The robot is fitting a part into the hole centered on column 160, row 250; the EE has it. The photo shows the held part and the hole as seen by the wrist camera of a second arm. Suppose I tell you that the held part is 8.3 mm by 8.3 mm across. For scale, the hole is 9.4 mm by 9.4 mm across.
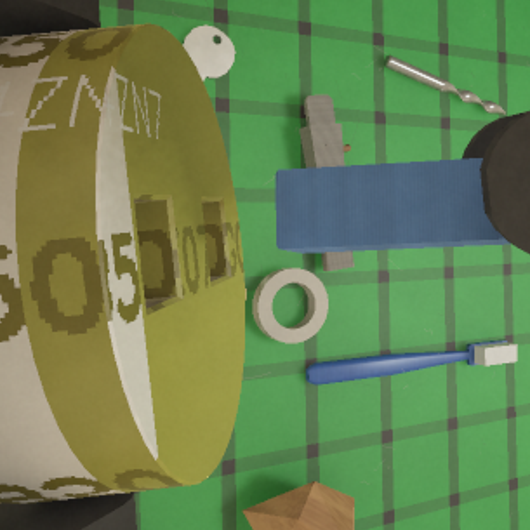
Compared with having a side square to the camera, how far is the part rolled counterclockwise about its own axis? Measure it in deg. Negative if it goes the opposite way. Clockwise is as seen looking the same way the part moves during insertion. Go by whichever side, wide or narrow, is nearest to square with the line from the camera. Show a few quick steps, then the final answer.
Across its tip, its midline runs from [286, 180] to [287, 247]
Square to the camera, that would run from [284, 179] to [288, 247]
So it's rolled about 7° clockwise
Final answer: -7

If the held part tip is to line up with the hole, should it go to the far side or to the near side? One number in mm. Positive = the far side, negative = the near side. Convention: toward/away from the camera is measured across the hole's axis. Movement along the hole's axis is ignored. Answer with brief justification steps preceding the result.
Tip at [286, 213], hole at [160, 250]
Gap along the axis ≈ 9.9 mm
Pushed straight in, it lands at [196, 222]
Its miss has a component of 38.5 px to the far side
Scale that way ≈ 3.06 px/mm
Offset = 38.5 / 3.06 = 12.6 mm
Final answer: -12.6

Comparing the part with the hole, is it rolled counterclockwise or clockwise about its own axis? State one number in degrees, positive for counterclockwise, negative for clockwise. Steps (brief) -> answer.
Across its tip, its midline runs from [286, 180] to [287, 247]
Matched to the hole, that would run from [284, 179] to [288, 247]
So it's rolled about 8° clockwise
Final answer: -8

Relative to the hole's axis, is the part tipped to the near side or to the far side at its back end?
Near side
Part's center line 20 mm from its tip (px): [469, 204]
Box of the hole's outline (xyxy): [135, 198, 181, 309]
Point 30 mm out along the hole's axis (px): [486, 217]
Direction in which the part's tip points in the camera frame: [-0.99, 0.05, 0.12]
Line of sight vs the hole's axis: 72 degrees
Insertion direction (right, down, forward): [-0.99, 0.10, -0.03]
